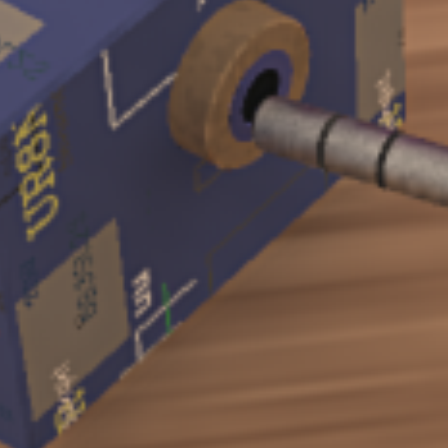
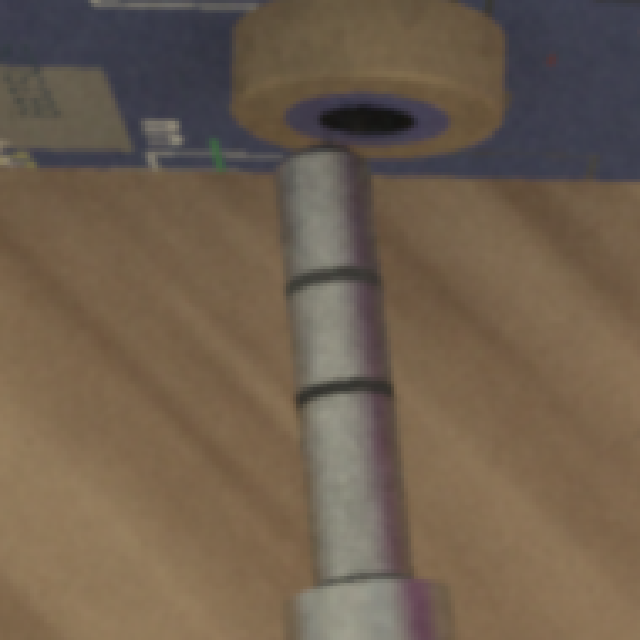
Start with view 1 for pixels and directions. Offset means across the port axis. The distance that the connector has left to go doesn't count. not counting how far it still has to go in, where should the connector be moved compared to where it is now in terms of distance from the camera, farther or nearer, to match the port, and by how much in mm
farther, 1.9 mm
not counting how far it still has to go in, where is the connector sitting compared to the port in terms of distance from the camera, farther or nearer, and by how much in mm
nearer, 1.9 mm
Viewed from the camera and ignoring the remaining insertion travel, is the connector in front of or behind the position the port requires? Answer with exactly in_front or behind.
in_front
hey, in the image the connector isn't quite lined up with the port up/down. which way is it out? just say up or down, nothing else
down
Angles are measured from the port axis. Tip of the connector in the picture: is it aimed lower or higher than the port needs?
lower
